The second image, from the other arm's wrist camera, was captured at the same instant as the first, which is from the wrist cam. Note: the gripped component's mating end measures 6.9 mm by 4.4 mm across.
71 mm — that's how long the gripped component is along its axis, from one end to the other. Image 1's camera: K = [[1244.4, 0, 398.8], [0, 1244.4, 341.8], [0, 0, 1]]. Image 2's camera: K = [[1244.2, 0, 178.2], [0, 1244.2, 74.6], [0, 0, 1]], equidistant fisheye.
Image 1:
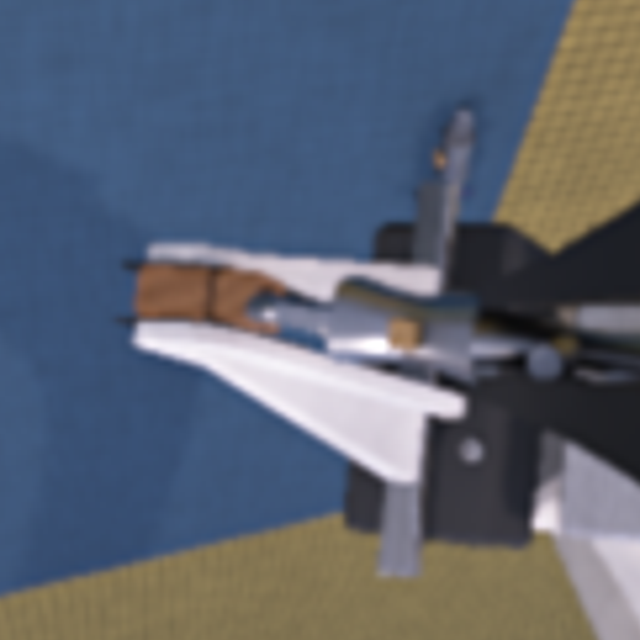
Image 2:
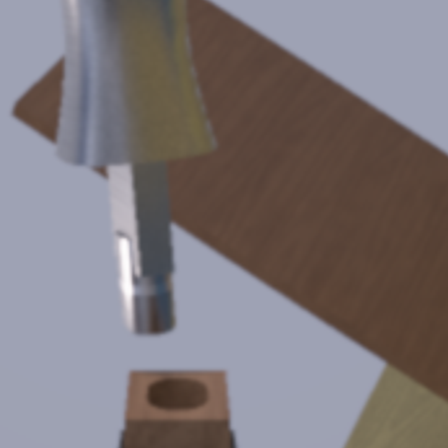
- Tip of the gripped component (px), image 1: (256, 306)
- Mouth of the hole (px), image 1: (268, 301)
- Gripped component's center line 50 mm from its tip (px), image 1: (550, 345)
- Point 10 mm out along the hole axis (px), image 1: (321, 304)
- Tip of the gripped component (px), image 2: (149, 325)
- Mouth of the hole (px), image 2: (177, 393)
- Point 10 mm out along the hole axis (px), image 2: (177, 285)
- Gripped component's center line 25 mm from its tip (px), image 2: (127, 63)
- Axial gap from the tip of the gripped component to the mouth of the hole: 3.0 mm
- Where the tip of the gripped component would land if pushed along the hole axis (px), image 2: (149, 355)
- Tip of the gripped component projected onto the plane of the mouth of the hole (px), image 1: (240, 305)
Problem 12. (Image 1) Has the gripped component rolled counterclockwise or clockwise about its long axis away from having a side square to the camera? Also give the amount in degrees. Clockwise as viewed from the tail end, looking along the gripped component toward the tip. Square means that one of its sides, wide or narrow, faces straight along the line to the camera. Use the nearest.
Hard to tell from this view: somewhere between 33 degrees clockwise and 25 degrees counterclockwise. I'd look again from closer, or from another side.
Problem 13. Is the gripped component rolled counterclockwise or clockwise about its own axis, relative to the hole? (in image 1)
Counterclockwise
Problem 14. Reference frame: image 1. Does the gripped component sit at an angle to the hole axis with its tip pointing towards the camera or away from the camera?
Away
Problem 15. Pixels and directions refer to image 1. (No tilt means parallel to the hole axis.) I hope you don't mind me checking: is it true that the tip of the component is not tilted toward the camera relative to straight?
Yes
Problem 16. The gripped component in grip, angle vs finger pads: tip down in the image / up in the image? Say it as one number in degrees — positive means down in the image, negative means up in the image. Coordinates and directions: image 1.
-7
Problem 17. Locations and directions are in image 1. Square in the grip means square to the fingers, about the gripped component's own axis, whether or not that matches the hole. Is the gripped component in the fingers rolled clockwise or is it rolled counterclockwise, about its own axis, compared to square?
Counterclockwise
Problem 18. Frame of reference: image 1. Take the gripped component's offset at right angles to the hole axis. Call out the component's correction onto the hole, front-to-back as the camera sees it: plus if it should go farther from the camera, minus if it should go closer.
+10.2 mm
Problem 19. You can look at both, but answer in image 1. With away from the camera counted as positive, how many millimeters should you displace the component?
10.2 mm
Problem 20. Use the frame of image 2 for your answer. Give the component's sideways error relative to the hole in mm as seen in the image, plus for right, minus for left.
-2.5 mm
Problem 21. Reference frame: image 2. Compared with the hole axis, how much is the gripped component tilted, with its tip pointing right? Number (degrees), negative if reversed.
4
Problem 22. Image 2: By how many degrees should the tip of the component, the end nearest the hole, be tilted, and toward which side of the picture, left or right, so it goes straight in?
4° to the left
